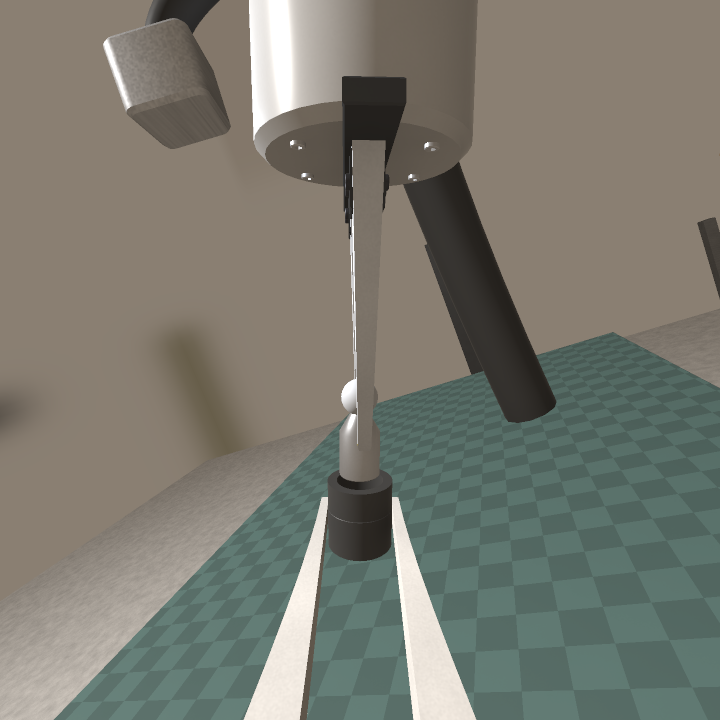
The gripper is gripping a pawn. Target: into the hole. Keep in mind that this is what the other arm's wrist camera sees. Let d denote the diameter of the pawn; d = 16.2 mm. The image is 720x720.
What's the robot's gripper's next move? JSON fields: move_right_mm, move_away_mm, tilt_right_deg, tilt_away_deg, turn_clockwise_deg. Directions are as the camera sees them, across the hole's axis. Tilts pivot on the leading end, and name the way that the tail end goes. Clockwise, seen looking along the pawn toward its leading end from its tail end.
{"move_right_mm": 0.1, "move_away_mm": 0.0, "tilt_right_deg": 0, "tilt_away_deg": 0, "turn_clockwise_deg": 0}
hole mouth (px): [359, 479]
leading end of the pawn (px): [359, 473]
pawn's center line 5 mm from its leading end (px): [359, 462]
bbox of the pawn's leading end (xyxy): [341, 466, 378, 482]
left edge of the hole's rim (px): [336, 479]
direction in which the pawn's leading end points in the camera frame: [0.00, 0.99, 0.15]
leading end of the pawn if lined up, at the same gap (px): [359, 473]
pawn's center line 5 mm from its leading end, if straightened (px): [359, 462]
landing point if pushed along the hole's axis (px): [359, 479]
